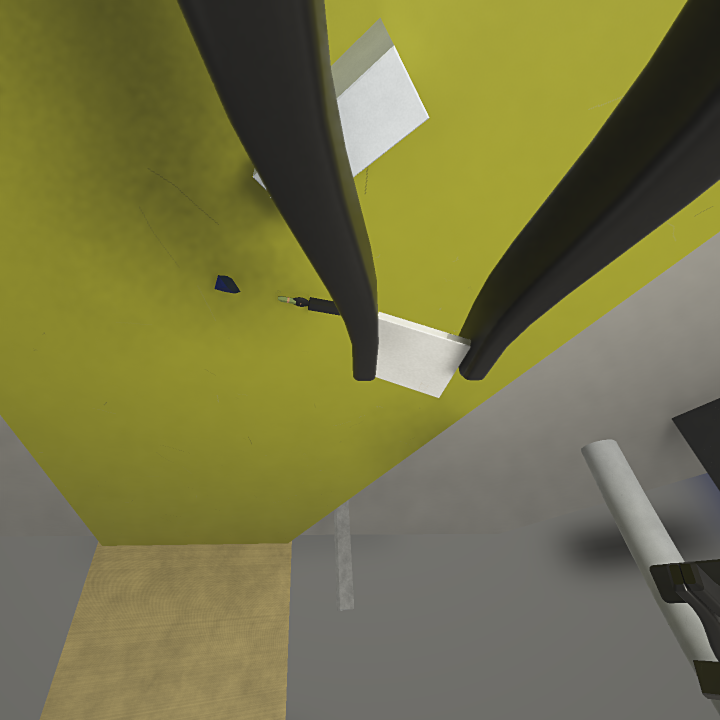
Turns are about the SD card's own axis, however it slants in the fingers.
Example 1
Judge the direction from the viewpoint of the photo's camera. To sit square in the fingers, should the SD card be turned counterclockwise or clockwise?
counterclockwise
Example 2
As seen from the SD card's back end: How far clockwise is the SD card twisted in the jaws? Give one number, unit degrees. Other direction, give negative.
+20
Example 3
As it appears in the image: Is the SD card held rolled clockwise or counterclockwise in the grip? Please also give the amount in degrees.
20° clockwise
